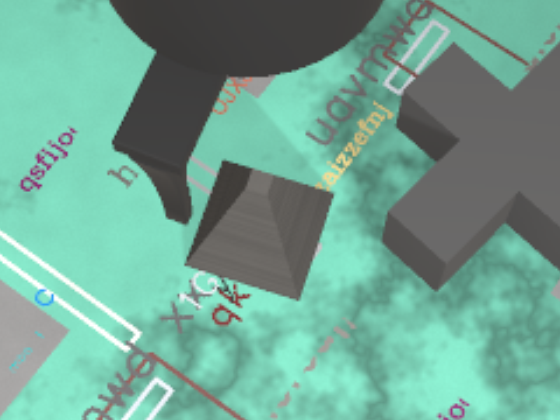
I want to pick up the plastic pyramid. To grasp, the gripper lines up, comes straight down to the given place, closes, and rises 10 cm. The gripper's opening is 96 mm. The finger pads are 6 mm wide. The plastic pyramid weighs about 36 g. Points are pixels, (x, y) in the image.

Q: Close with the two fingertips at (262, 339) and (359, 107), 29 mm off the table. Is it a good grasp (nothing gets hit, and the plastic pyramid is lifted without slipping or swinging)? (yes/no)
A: no
